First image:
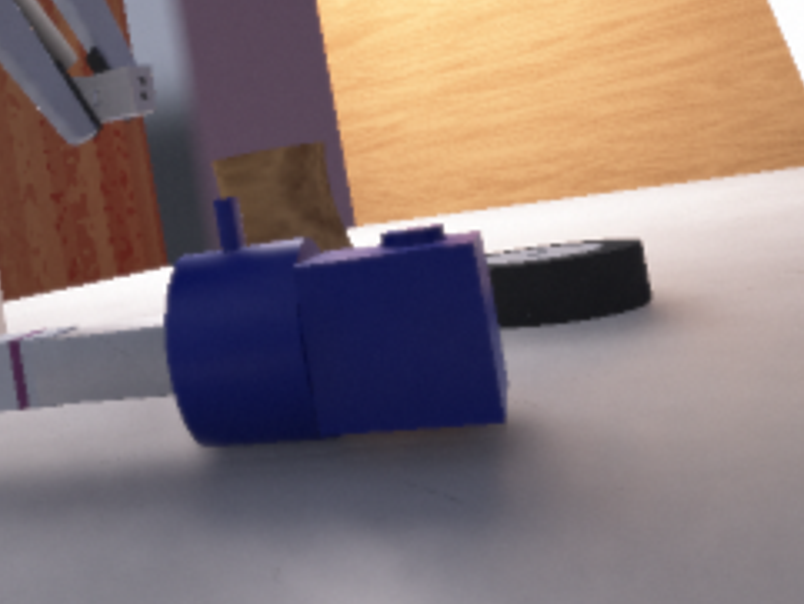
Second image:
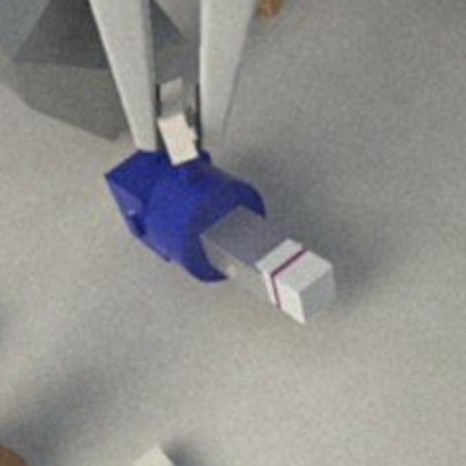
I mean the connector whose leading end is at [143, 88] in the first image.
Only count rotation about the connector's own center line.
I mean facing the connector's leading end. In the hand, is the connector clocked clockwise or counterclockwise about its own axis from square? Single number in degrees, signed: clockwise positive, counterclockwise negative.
18
